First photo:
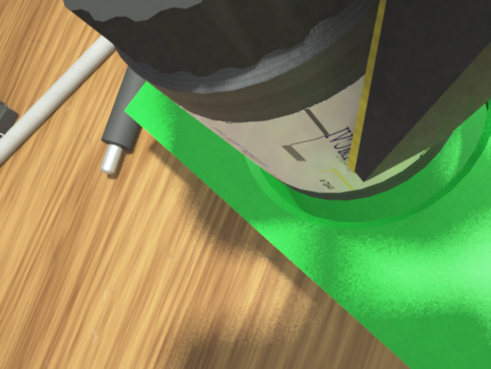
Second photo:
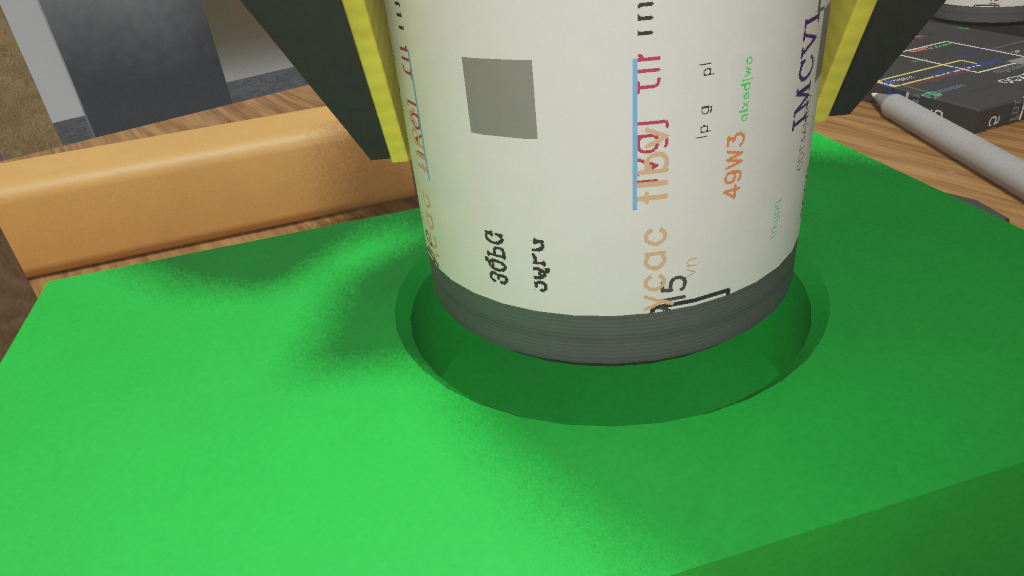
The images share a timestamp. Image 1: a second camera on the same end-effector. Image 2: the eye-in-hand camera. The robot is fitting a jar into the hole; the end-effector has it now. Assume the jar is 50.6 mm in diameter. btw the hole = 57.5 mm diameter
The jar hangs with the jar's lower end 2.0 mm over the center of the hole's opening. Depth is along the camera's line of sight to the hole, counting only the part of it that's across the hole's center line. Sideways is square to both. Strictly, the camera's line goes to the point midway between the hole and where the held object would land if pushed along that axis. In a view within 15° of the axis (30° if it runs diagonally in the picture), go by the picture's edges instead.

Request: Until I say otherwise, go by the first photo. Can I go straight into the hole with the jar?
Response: Yes. It's lined up and straight, so guide it straight in.
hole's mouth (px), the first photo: (354, 103)
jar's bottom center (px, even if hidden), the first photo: (348, 99)
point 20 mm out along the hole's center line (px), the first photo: (330, 61)
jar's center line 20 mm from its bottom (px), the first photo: (323, 56)
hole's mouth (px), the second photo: (602, 281)
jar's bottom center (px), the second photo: (606, 267)
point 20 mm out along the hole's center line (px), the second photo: (599, 152)
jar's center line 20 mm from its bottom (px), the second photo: (603, 136)
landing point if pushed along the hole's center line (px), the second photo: (606, 278)
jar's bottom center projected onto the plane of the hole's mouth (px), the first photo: (350, 103)
